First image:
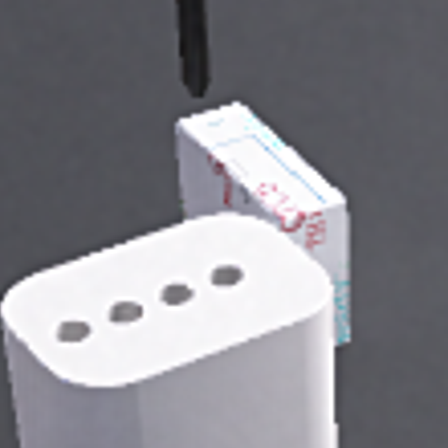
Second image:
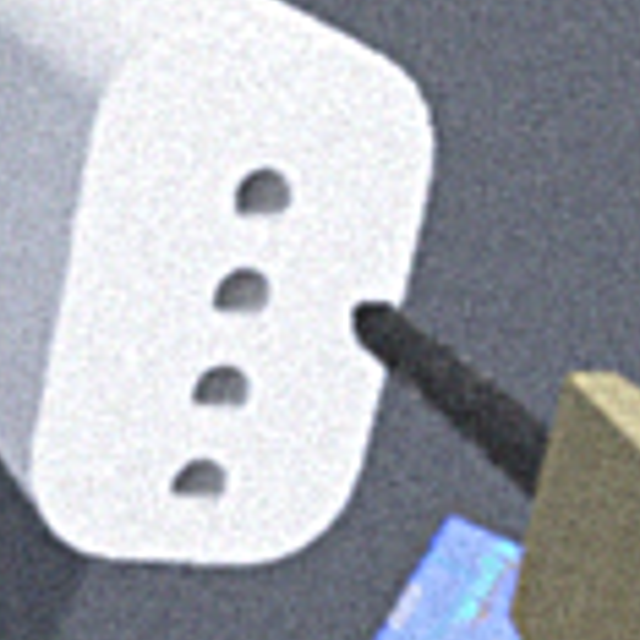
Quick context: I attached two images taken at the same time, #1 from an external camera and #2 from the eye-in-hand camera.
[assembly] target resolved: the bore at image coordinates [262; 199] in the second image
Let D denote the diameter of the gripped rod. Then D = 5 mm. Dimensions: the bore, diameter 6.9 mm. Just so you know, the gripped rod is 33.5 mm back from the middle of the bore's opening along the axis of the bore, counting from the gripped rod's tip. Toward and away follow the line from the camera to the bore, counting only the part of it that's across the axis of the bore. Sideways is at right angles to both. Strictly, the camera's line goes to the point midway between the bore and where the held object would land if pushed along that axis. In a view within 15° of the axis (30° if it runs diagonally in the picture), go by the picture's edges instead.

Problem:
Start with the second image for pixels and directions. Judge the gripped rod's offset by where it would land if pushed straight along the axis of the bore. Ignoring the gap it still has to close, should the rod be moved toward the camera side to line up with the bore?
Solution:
No

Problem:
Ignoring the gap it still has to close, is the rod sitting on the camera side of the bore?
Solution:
Yes
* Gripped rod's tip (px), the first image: (197, 94)
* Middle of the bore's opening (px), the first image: (224, 275)
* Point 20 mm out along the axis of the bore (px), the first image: (218, 179)
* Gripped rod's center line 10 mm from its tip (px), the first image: (193, 41)
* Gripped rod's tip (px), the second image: (361, 312)
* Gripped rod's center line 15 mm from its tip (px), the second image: (444, 381)
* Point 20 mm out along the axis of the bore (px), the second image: (351, 267)
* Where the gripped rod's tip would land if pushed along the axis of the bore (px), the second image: (209, 191)
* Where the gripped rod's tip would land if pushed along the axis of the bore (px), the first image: (209, 259)
